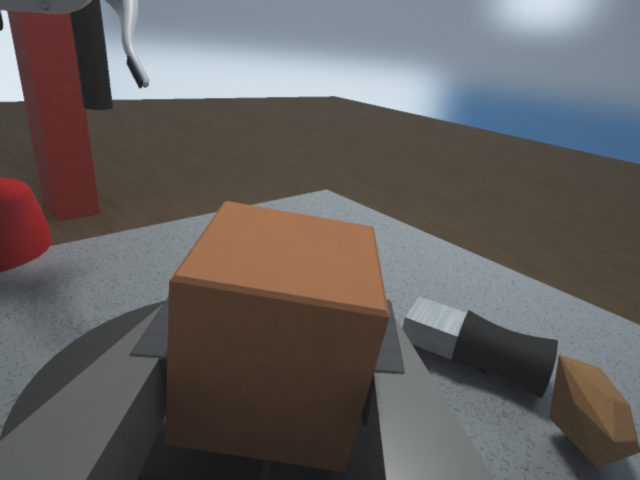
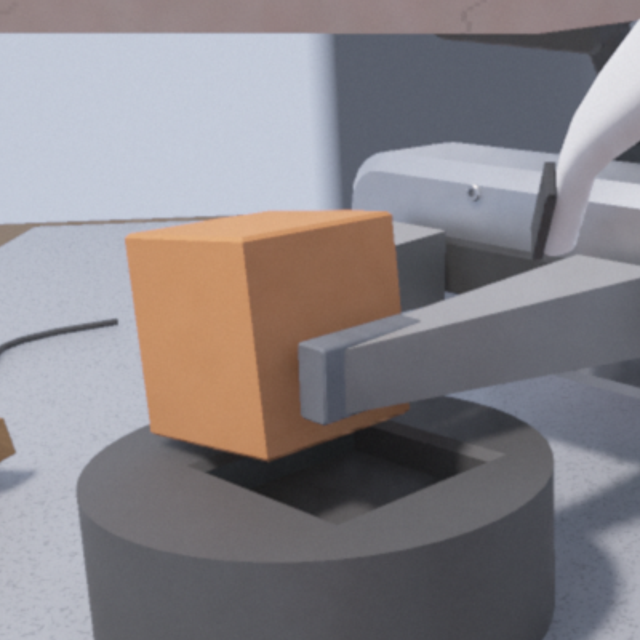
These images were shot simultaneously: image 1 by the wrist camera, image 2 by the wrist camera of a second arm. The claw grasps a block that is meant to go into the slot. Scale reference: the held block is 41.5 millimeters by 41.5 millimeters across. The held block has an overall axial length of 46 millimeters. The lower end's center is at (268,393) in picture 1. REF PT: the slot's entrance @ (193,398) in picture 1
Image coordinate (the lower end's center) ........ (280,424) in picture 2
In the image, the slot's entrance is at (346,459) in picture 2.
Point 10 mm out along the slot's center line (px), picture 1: (192,370)
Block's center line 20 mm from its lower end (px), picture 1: (277,335)
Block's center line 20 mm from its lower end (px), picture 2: (270,338)
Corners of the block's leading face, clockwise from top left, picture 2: (157,435), (290,394), (404,413), (268,461)
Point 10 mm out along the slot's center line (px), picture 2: (343,415)
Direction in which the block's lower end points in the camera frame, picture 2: [0.09, 0.97, 0.21]
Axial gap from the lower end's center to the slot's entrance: 3.8 mm
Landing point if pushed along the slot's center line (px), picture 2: (281,440)
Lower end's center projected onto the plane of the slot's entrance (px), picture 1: (268,404)
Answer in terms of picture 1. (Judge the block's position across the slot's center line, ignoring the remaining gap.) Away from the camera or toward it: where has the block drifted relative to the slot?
Toward it
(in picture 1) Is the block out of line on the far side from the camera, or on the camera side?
On the camera side, 4.0 mm.
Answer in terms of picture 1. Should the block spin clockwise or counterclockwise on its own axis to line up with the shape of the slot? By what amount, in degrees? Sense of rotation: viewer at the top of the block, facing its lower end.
1 deg clockwise
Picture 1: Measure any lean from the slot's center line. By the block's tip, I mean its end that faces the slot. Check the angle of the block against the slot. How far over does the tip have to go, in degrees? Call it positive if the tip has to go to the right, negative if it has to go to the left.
+4°
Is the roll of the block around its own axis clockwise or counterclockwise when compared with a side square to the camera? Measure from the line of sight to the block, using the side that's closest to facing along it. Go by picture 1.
Clockwise
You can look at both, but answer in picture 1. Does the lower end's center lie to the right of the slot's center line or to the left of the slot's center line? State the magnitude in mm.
20.3 mm right
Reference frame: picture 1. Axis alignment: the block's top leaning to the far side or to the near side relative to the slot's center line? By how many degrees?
1 deg to the near side
